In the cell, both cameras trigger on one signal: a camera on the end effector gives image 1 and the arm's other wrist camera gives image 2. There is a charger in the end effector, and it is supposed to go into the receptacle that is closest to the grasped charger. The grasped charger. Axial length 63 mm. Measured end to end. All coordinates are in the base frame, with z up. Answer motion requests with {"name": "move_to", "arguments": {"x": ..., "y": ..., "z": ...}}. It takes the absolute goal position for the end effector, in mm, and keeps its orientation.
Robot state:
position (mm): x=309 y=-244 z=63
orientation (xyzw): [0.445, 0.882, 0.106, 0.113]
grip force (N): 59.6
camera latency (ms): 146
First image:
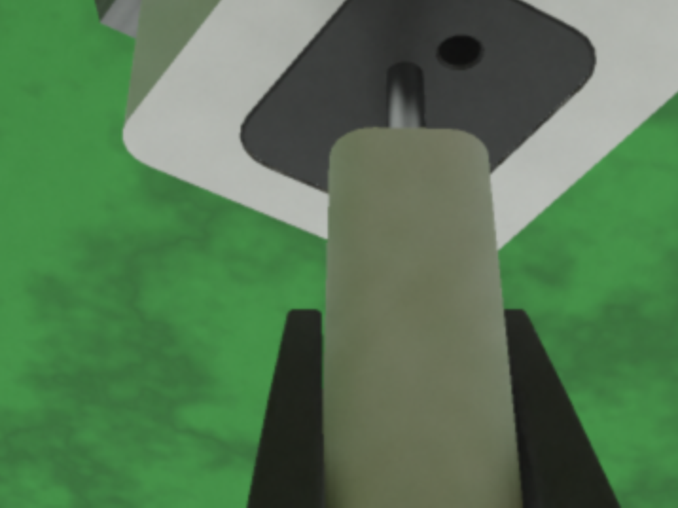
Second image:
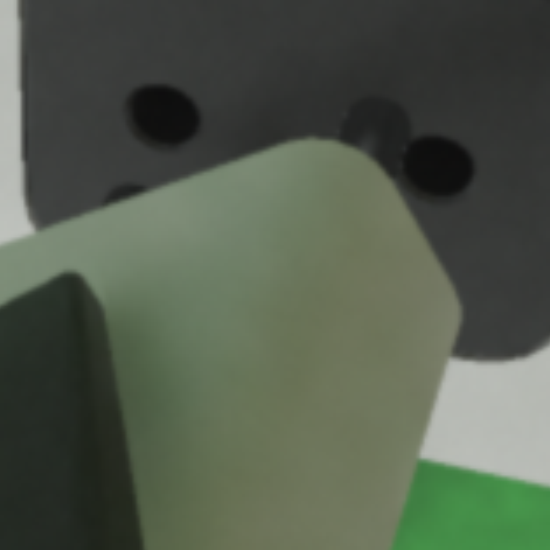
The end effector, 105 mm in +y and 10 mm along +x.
{"name": "move_to", "arguments": {"x": 319, "y": -139, "z": 63}}
